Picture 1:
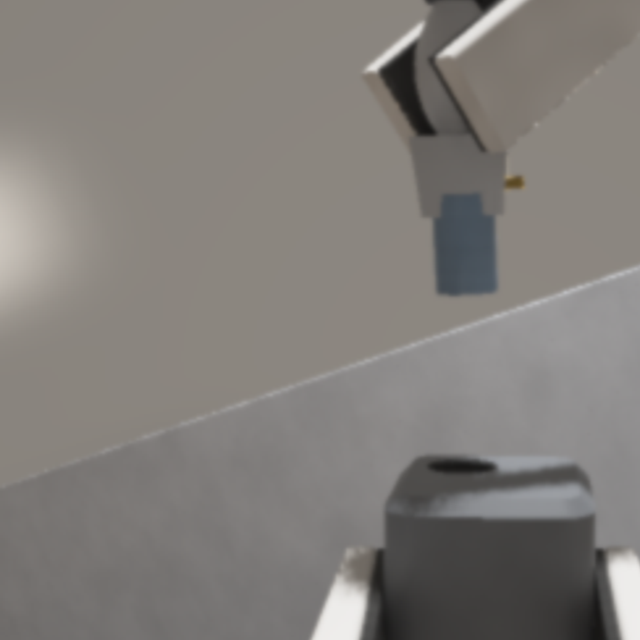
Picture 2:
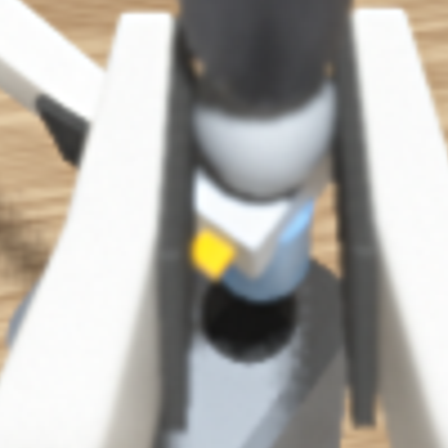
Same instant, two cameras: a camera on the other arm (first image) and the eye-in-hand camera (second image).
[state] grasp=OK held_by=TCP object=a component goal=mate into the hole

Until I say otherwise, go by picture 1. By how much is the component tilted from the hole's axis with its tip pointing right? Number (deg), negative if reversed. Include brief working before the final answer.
Tip at x=467, y=293
30 mm back along its center line: x=457, y=74
If it were straight, that would be at x=468, y=74
The difference has a component of 10.6 px left
At about 7.29 px/mm, that's 10.6 / 7.29 = 1.5 mm
Its tail end leans asin(1.5 / 30) = 3° that way, so its tip points right
So: 3

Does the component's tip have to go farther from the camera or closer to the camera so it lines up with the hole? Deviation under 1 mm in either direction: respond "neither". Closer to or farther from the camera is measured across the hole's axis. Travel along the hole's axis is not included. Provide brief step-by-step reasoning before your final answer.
Picture 1: tip at x=467, y=293, hole at x=462, y=466
Picture 2: tip at x=261, y=253, hole at x=248, y=313
Let g be the gap along the axis, d the offset away from picture 1's camera, and s the offset to the right in picture 1
s ≈ 0.6 mm
In picture 1 it looks 24.4 mm out along the axis: 0.98 g + 0.22 d = 24.4
In picture 2 it looks 1.4 mm across the axis (right is positive): 0.81 d - 0.59 s = 1.4
Solving: g = 24.4 mm, d = 2.2 mm
So: closer
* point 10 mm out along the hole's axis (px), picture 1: x=462, y=396
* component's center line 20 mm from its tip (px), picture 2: x=263, y=165
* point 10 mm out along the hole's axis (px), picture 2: x=247, y=284
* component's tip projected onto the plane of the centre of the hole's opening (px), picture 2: x=263, y=330
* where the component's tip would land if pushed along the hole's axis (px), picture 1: x=466, y=462

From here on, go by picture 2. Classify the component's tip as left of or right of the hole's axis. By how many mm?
1.5 mm right

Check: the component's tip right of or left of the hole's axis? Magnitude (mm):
1.5 mm right
